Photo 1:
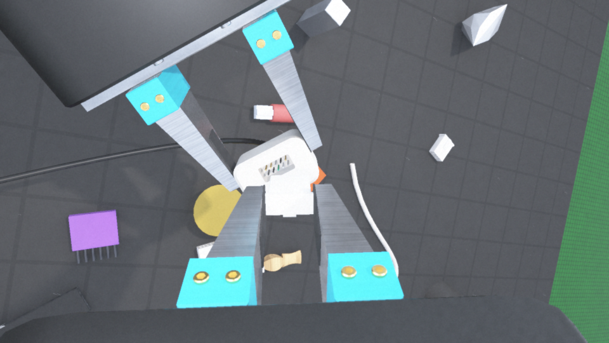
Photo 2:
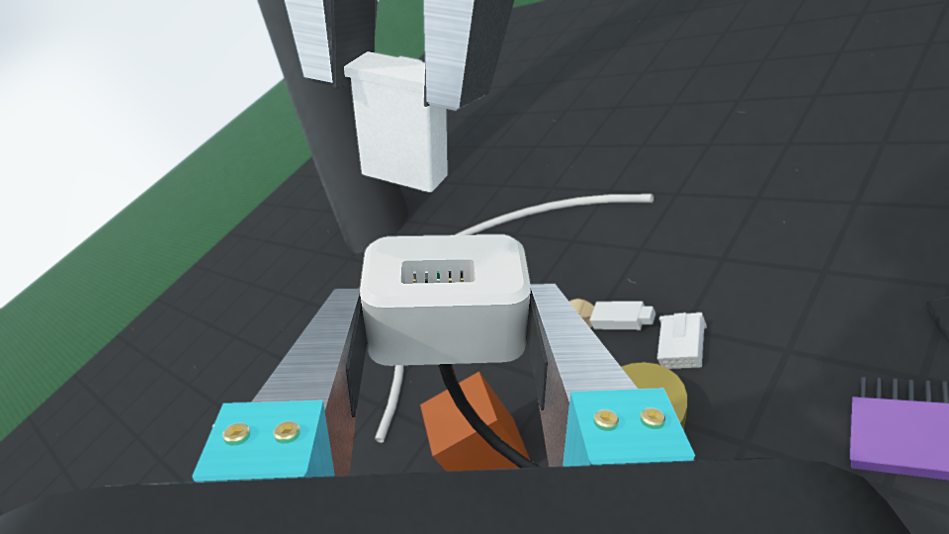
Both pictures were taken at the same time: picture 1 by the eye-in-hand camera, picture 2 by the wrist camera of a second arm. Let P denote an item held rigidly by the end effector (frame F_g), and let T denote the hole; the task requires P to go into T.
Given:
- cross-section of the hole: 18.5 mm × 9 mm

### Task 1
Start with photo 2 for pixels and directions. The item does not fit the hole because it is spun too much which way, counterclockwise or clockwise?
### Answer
clockwise

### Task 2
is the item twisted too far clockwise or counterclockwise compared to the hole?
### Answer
clockwise

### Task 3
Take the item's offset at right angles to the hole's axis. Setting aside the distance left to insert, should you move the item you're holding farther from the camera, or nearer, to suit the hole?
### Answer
Nearer

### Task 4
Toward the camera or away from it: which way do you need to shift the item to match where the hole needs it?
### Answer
Toward

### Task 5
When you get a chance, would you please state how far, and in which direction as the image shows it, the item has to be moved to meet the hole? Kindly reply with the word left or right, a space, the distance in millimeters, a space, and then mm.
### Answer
right 6.8 mm

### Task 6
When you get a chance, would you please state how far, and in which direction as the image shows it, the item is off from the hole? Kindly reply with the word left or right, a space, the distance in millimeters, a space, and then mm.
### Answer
left 6.8 mm
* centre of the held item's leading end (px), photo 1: [289, 183]
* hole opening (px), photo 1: [276, 168]
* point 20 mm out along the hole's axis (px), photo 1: [275, 181]
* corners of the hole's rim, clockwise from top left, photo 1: [257, 169], [288, 153], [296, 167], [265, 183]
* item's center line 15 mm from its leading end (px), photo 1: [289, 195]
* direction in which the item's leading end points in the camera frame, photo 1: [-0.05, -0.32, 0.95]
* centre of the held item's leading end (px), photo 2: [404, 174]
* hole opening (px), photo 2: [438, 271]
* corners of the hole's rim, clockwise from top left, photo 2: [401, 260], [473, 259], [475, 282], [400, 283]
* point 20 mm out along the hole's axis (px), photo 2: [435, 205]
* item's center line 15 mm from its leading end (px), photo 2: [400, 113]
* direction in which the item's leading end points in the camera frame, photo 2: [-0.02, 0.76, 0.64]
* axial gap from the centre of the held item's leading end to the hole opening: 27.0 mm
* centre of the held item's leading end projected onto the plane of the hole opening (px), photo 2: [411, 266]
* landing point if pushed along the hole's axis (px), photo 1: [290, 166]

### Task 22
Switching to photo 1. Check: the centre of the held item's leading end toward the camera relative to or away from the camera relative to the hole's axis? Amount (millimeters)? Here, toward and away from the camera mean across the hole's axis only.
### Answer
toward, 1.8 mm

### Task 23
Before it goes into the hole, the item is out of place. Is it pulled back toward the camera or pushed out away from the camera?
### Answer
Pulled back
